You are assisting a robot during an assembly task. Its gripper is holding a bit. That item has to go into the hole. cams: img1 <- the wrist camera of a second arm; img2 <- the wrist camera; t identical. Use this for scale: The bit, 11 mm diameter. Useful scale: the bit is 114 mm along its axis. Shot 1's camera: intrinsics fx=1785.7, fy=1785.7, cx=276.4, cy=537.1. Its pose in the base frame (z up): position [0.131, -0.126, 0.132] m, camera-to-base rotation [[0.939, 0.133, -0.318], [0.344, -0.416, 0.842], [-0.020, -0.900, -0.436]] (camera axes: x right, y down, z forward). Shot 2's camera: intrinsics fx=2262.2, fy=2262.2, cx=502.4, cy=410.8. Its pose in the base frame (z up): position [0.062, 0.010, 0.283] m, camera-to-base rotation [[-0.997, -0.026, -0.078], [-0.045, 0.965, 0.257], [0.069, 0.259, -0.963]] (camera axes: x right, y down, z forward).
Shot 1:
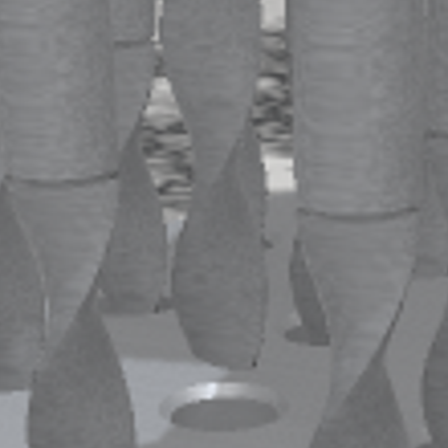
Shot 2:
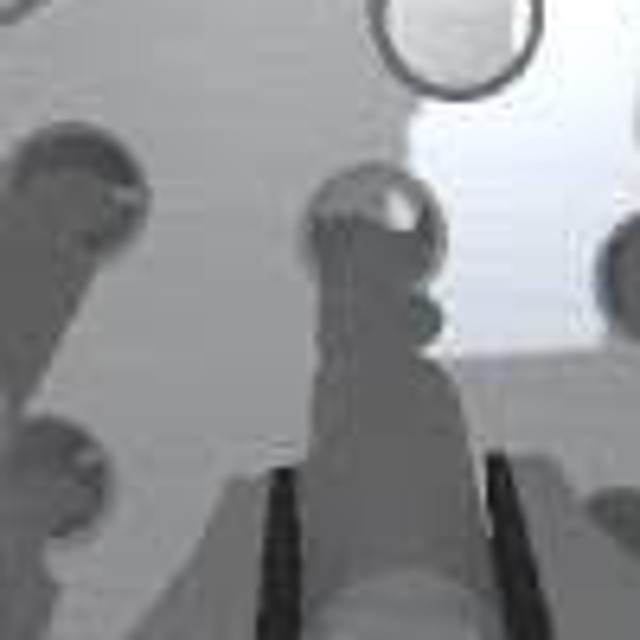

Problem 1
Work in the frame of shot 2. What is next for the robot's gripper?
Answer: It's lined up and straight, so guide it straight in.
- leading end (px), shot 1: [222, 357]
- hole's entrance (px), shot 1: [224, 406]
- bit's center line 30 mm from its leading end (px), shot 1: [212, 94]
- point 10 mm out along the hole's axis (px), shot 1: [221, 324]
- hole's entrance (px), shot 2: [373, 238]
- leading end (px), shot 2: [374, 249]
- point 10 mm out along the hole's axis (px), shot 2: [375, 257]
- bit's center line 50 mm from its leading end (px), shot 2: [383, 371]
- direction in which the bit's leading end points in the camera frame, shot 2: [-0.07, -0.26, 0.96]
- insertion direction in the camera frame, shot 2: [-0.07, -0.26, 0.96]
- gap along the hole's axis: 6.0 mm
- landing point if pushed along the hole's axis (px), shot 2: [373, 238]
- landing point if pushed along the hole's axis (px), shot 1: [224, 406]
